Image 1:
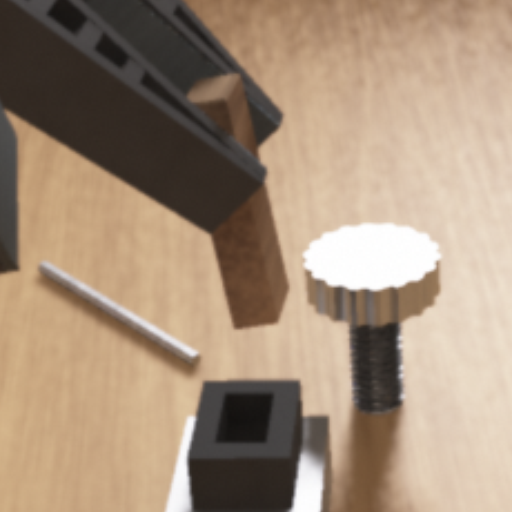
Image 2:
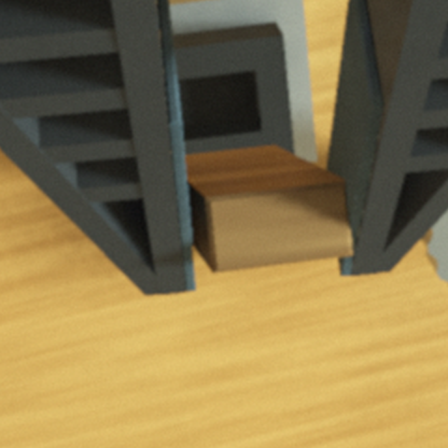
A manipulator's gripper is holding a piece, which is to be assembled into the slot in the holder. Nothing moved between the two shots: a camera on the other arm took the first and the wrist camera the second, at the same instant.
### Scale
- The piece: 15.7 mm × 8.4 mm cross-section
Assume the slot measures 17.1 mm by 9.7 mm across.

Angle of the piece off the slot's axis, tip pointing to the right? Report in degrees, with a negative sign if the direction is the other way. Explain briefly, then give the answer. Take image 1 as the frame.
Tip at [262, 310]
30 mm back along its center line: [226, 158]
If it were straight, that would be at [250, 163]
The difference has a component of 23.6 px to the left
At about 5.68 px/mm, that's 23.6 / 5.68 = 4.2 mm
Its back end leans asin(4.2 / 30) = 8° that way, so its tip points to the right
Answer: 8
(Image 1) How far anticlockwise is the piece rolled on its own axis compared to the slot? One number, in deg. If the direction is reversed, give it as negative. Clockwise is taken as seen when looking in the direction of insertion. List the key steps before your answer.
Across its tip, its midline runs from [243, 312] to [282, 307]
Matched to the slot, that would run from [243, 313] to [282, 306]
So it's rolled about 2° clockwise
Answer: -2
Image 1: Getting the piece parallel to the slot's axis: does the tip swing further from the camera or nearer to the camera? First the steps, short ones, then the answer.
If it were straight, the piece would be seen about 60° from end-on
It's seen about 68° from end-on
Its back end leans 68 - 60 = 8° further from the camera, so its tip points nearer to the camera
Answer: Further
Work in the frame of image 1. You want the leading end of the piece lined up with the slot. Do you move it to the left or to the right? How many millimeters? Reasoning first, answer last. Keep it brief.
Tip at [262, 310], slot at [245, 417]
Gap along the axis ≈ 23.3 mm
Pushed straight in, it lands at [271, 414]
Its miss has a component of 26.5 px to the right
Scale that way ≈ 5.25 px/mm
Offset = 26.5 / 5.25 = 5.0 mm
Answer: Left, 5.0 mm
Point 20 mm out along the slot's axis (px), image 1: [236, 327]
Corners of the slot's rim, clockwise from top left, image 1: [224, 393], [274, 392], [266, 442], [214, 443]
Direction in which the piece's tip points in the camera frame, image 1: [0.18, 0.91, 0.39]
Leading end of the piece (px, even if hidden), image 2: [222, 180]
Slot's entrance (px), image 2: [204, 107]
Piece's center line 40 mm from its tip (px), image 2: [275, 223]
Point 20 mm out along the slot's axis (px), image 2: [211, 141]
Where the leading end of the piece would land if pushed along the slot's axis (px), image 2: [213, 138]
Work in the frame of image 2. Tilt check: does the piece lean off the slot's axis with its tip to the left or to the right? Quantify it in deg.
Left, 5°
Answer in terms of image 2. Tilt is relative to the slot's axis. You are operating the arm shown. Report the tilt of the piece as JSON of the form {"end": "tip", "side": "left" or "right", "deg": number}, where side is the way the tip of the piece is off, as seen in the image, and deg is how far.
{"end": "tip", "side": "left", "deg": 5}
